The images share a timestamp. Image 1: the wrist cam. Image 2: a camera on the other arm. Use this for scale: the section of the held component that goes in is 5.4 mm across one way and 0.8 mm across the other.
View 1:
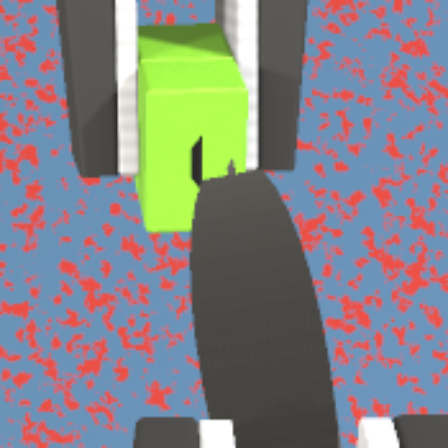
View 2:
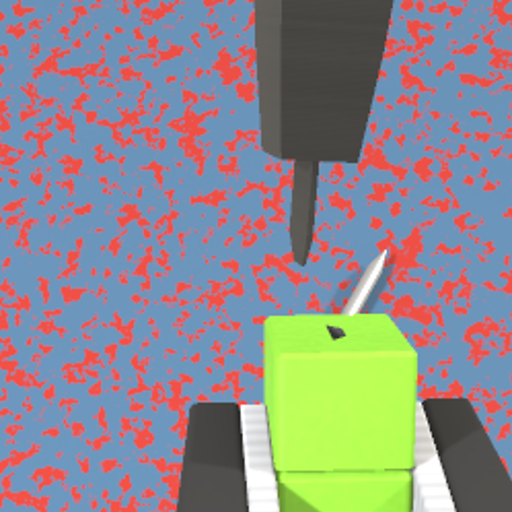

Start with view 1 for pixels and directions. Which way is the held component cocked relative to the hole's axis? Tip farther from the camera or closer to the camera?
farther
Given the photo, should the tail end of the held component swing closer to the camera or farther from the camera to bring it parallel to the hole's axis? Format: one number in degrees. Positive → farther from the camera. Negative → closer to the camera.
3
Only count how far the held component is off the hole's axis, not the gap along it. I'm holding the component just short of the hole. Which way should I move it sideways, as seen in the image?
Left.
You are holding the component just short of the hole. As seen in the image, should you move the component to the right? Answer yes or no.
No
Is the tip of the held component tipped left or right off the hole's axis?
right
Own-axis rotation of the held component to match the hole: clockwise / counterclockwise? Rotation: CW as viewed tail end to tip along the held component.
clockwise
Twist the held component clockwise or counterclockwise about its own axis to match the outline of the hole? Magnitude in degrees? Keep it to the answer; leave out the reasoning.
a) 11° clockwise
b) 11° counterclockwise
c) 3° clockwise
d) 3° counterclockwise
a
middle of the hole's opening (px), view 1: (196,162)
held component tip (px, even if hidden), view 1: (231,174)
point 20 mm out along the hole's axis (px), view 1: (218,235)
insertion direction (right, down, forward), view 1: [-0.09, -0.55, 0.83]
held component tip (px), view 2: (300,263)
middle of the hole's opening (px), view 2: (336,332)
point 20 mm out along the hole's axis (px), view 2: (339,85)
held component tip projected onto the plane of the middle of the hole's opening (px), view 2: (300,335)
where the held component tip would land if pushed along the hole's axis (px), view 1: (224,153)
